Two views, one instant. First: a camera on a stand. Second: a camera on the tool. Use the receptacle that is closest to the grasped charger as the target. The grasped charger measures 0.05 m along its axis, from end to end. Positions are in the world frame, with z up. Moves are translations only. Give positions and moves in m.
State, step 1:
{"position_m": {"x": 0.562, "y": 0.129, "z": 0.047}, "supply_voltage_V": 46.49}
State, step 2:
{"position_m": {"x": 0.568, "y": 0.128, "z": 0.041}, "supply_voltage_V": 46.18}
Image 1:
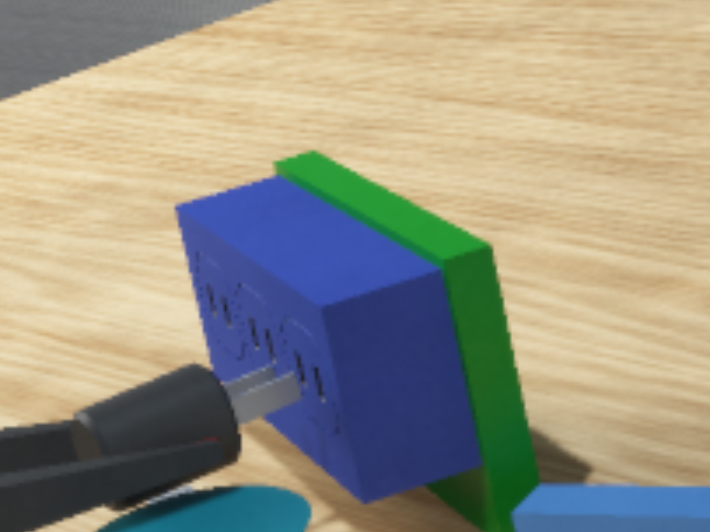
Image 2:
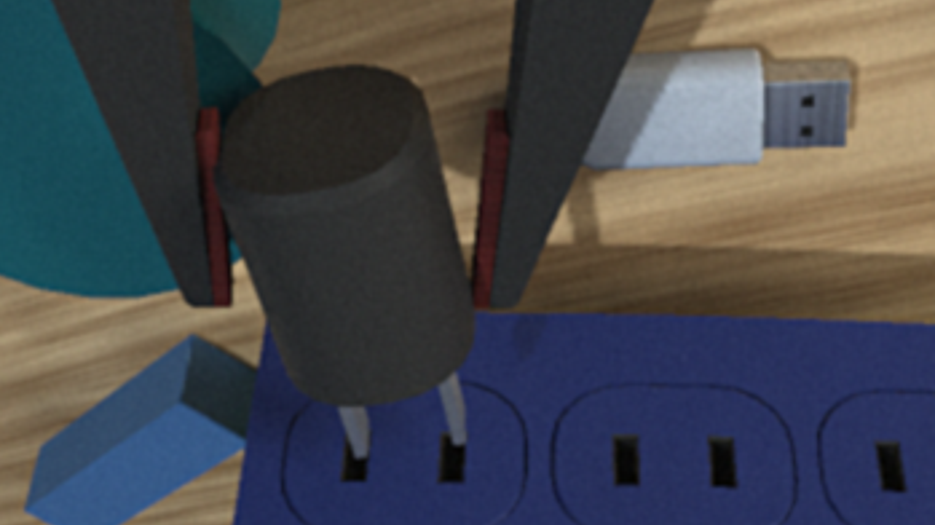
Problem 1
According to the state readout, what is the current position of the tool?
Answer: {"x": 0.568, "y": 0.128, "z": 0.041}
